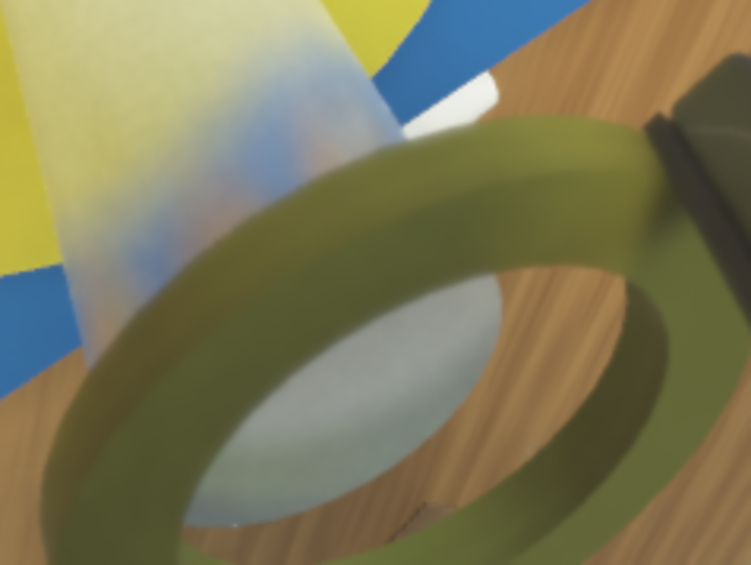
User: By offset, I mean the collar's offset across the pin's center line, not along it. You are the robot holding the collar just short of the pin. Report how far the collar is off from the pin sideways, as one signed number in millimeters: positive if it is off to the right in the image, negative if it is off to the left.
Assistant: +4.5 mm
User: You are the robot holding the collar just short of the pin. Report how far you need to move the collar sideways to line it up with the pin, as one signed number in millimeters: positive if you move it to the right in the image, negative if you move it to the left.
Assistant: -4.5 mm
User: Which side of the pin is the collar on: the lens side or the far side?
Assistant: the far side
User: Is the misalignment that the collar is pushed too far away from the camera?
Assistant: Yes
